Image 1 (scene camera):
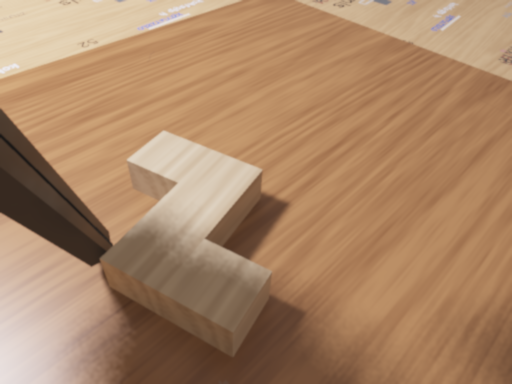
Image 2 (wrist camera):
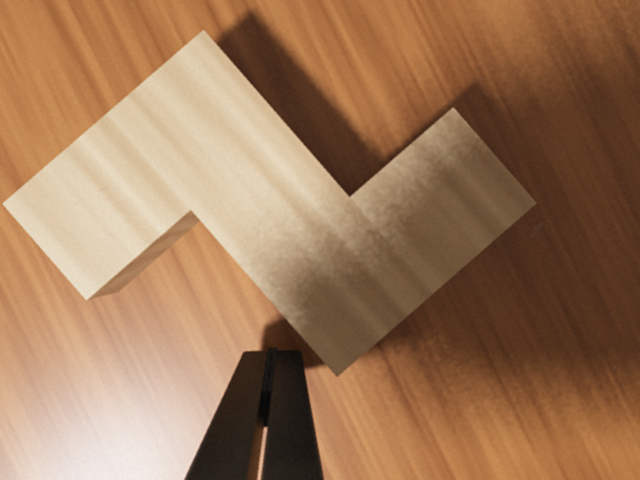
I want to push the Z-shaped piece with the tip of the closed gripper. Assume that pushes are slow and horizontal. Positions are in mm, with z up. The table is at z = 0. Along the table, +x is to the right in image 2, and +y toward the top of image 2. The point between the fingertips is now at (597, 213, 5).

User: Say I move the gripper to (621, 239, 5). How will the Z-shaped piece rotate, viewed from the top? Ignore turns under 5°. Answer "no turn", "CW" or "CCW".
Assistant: CCW
